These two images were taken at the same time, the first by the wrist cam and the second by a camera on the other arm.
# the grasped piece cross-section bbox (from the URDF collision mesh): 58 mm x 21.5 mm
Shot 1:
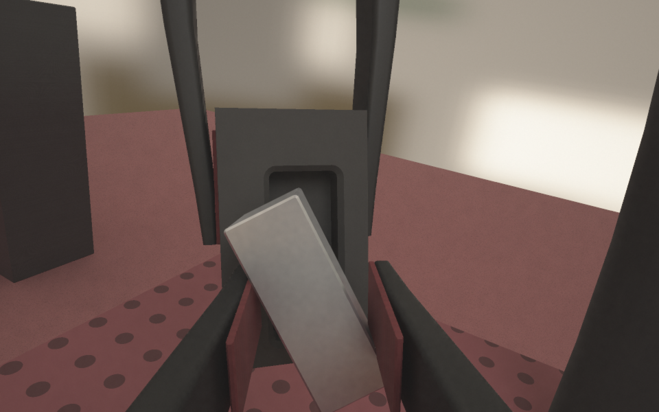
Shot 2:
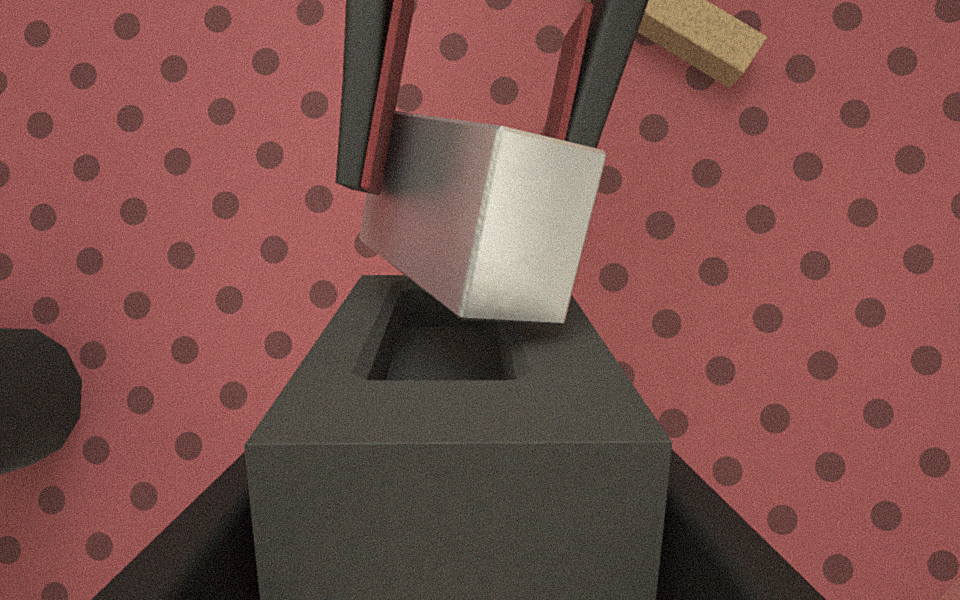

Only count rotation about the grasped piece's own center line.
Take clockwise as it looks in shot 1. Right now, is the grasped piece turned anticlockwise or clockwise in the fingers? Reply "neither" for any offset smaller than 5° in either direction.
anticlockwise
